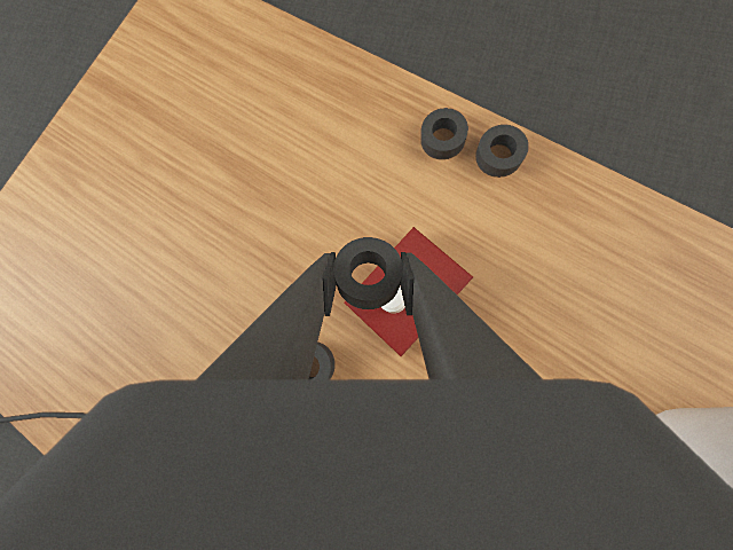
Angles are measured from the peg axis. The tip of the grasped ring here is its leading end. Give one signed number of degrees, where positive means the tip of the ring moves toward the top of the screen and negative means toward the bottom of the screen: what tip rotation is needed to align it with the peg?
15
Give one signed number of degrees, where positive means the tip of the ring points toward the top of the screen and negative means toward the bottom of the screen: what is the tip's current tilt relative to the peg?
-15
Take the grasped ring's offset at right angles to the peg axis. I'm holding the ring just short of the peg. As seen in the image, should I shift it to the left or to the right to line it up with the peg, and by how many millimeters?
To the right, 9.7 mm
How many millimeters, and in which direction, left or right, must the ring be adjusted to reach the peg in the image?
9.7 mm, right
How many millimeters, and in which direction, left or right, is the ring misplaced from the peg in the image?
9.7 mm, left
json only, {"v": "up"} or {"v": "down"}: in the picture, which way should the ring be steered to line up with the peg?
{"v": "down"}
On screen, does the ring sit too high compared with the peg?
Yes
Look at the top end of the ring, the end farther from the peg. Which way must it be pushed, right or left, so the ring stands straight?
Left
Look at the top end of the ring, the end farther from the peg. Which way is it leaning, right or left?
Right
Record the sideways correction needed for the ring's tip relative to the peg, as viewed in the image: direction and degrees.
Right, 7°
